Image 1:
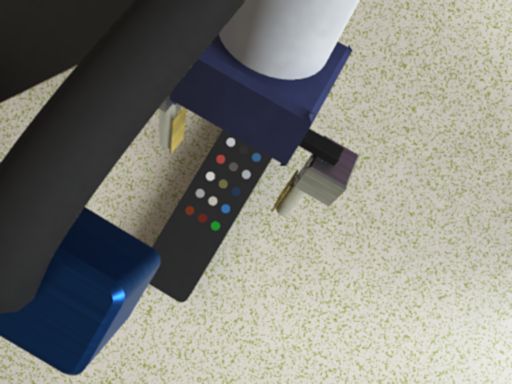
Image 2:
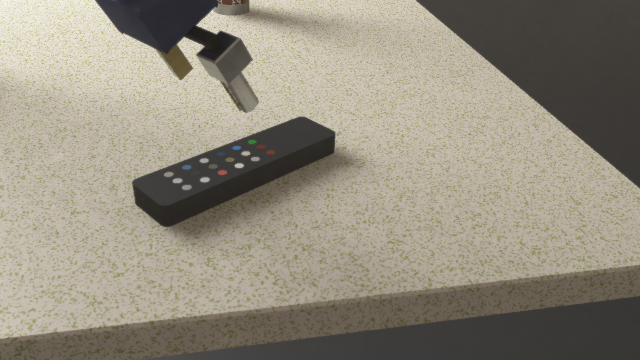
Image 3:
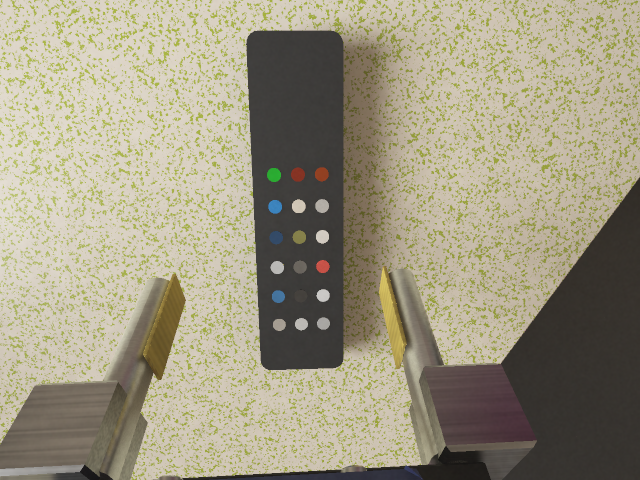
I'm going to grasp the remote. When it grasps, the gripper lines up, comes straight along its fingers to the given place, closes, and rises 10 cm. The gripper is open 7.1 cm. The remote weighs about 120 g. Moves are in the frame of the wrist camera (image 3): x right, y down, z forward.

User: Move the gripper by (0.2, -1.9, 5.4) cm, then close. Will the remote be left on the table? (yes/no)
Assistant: yes

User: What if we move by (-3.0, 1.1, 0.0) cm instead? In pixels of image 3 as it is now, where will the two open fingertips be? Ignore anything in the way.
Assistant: (97, 318) and (298, 310)

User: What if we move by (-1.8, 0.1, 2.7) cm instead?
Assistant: (162, 281) and (327, 275)

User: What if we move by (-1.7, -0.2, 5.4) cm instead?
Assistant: (189, 269) and (329, 264)

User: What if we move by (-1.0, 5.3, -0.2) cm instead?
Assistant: (150, 438) and (353, 428)
